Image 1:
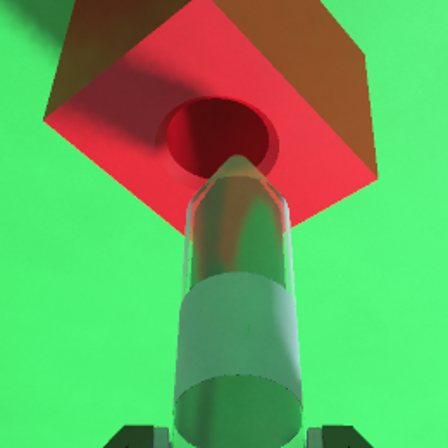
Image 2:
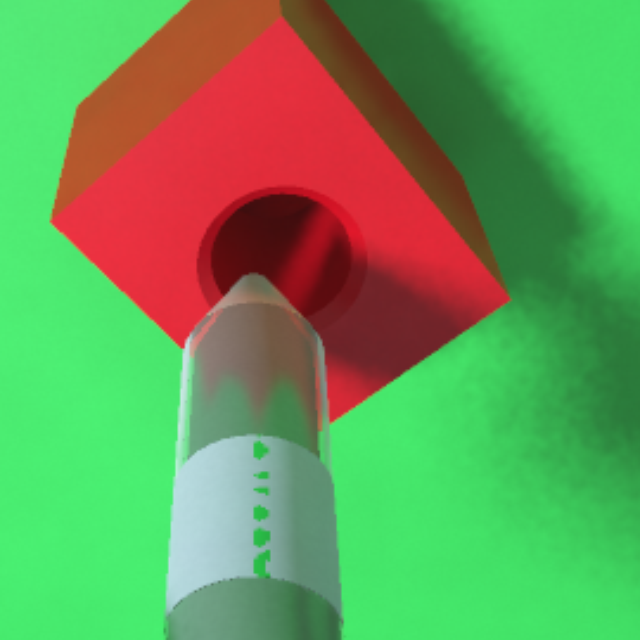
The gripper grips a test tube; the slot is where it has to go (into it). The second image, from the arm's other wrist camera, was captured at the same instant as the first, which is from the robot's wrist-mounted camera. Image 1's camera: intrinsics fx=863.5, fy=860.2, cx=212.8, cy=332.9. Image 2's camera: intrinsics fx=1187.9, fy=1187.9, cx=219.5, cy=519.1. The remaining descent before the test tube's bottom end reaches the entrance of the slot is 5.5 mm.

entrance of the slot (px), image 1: (217, 147)
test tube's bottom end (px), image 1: (237, 165)
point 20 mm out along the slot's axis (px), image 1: (212, 217)
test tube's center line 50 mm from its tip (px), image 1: (237, 353)
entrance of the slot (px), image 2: (281, 266)
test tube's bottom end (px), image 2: (253, 287)
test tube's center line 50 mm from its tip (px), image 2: (253, 548)
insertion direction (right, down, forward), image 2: [-0.01, -0.64, 0.77]
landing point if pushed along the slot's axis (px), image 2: (252, 268)
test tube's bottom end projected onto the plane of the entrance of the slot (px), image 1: (238, 146)
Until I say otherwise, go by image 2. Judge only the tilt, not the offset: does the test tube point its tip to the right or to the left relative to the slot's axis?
right
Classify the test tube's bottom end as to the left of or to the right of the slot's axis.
left
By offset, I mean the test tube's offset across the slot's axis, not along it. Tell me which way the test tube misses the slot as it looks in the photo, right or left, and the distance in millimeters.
Left, 4.2 millimeters
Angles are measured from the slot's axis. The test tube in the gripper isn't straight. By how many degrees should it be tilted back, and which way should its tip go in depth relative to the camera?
6°, tip away from the camera
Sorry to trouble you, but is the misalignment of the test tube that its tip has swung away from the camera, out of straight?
No
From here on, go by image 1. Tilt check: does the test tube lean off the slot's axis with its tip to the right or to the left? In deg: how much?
left, 1°
